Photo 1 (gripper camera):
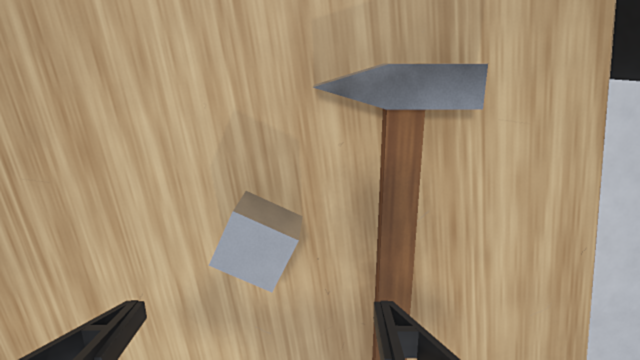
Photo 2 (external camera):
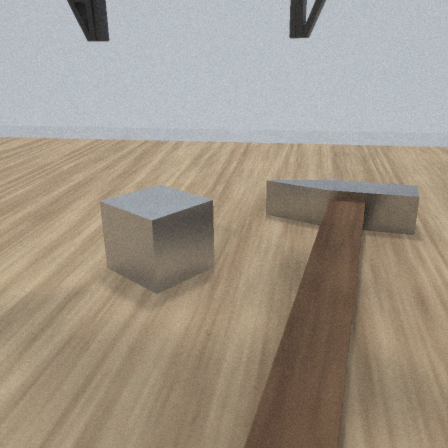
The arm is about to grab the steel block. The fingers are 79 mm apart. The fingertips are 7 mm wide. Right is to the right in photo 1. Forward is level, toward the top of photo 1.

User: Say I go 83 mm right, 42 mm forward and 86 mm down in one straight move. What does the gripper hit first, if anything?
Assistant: Nothing
